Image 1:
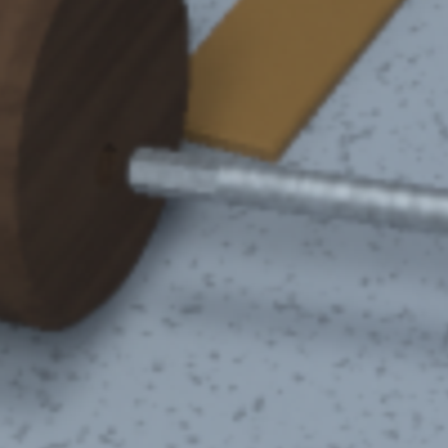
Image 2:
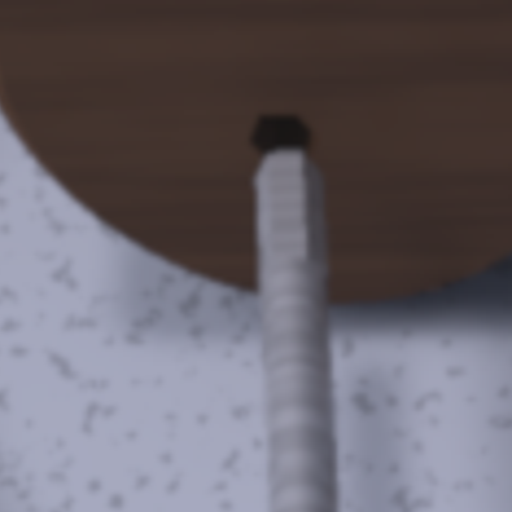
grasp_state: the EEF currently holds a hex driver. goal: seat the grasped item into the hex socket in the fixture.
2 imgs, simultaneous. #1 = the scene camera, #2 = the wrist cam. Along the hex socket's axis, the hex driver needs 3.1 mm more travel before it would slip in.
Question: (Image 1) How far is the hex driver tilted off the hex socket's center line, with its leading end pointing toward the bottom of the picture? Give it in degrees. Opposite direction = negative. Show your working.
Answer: Leading end at [134, 169]
30 mm back along its center line: [404, 206]
If it were straight, that would be at [395, 223]
The difference has a component of 19.0 px toward the top of the picture
At about 9.53 px/mm, that's 19.0 / 9.53 = 2.0 mm
Its rear end leans asin(2.0 / 30) = 4° that way, so its leading end points toward the bottom of the picture
Final answer: 4

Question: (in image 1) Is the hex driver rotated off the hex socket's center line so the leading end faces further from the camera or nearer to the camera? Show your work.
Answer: Leading end at [134, 169]
30 mm back along its center line: [404, 206]
If it were straight, that would be at [395, 223]
The difference has a component of 6.4 px further from the camera
At about 3.19 px/mm, that's 6.4 / 3.19 = 2.0 mm
Its rear end leans asin(2.0 / 30) = 4° that way, so its leading end points nearer to the camera
Final answer: Nearer

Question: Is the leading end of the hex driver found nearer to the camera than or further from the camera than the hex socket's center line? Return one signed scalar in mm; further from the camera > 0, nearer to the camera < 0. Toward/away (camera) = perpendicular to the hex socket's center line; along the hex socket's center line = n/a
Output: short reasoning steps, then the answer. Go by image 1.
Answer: Image 1: leading end at [134, 169], hex socket at [106, 166]
Image 2: leading end at [289, 173], hex socket at [284, 139]
Let g be the gap along the axis, d the offset away from image 1's camera, and s the offset downward in image 1
s ≈ -0.3 mm
In image 1 it looks 3.0 mm out along the axis: 0.92 g + 0.4 d = 3.0
In image 2 it looks 0.5 mm across the axis (right is positive): 0.9 d - 0.44 s = 0.5
Solving: g = 3.1 mm, d = 0.4 mm
Final answer: 0.4
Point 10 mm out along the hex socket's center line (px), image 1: [191, 184]
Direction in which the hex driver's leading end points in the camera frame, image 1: [-0.97, -0.14, 0.18]
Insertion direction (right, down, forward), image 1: [-0.95, -0.21, 0.25]
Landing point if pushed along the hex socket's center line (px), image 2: [291, 140]
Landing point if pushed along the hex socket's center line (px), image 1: [108, 163]

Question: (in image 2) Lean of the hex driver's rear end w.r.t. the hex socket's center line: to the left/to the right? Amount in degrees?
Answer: 5° right

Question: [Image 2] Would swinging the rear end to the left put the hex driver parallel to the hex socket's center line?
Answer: Yes

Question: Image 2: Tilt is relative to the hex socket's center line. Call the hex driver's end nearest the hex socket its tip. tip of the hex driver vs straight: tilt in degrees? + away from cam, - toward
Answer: +2°

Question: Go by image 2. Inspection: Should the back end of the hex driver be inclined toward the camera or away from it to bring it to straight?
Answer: The back end should be inclined 2° away from the camera.
